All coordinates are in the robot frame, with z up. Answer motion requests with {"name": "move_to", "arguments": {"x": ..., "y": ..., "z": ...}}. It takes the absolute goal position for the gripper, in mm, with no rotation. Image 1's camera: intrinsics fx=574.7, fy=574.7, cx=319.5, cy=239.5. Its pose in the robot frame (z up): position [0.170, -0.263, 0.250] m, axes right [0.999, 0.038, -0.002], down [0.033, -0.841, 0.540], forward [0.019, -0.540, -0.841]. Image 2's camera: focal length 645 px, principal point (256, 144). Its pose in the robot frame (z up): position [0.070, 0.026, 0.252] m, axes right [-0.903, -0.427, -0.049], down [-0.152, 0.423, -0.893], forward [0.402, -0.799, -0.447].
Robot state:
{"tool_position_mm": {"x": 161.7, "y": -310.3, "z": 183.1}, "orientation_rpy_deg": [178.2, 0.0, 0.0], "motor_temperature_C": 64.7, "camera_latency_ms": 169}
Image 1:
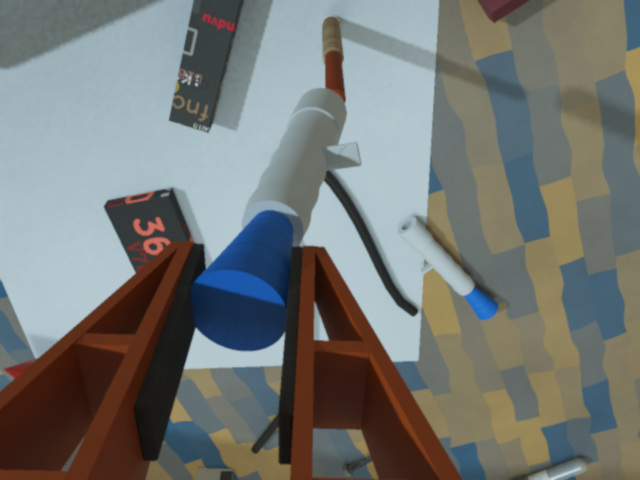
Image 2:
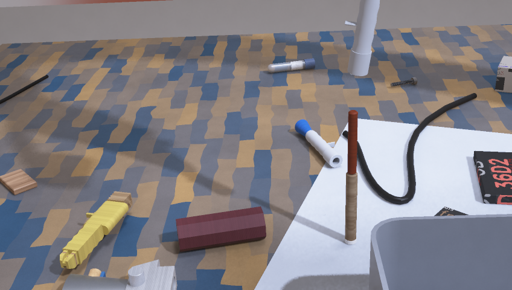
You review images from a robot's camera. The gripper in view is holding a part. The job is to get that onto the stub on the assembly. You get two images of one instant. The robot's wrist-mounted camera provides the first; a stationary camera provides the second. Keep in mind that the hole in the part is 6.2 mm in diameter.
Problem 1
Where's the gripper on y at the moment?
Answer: -310.3
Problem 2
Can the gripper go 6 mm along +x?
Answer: {"name": "move_to", "arguments": {"x": 167.7, "y": -310.3, "z": 183.1}}
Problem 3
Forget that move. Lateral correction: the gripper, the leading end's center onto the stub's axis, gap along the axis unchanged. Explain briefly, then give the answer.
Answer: Now at {"x": 161.7, "y": -310.3, "z": 183.1}
Move by {"x": 4.1, "y": -6.5, "z": 0.0}
x: 161.7 + 4.1 = 165.8
y: -310.3 - 6.5 = -316.8
z: 183.1 + 0.0 = 183.1
Answer: {"name": "move_to", "arguments": {"x": 165.8, "y": -316.8, "z": 183.1}}
